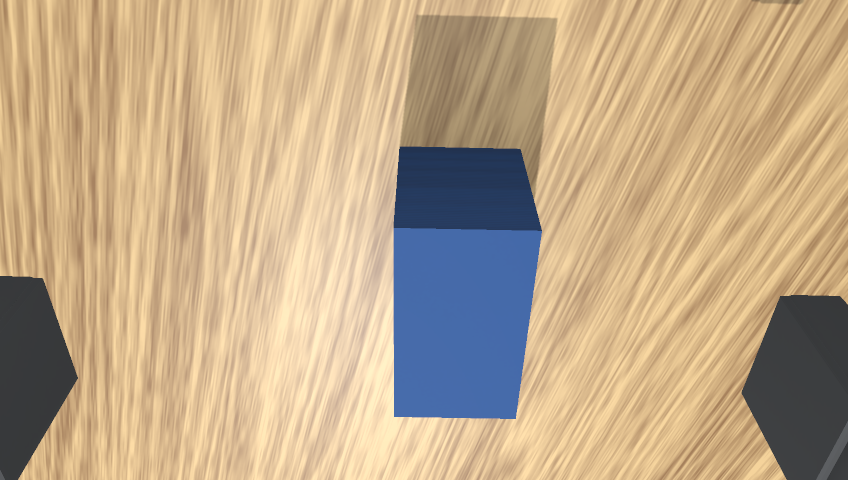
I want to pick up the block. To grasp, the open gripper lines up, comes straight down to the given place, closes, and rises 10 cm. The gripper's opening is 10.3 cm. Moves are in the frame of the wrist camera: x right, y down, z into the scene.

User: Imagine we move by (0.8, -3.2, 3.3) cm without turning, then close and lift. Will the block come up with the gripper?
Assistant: Yes.
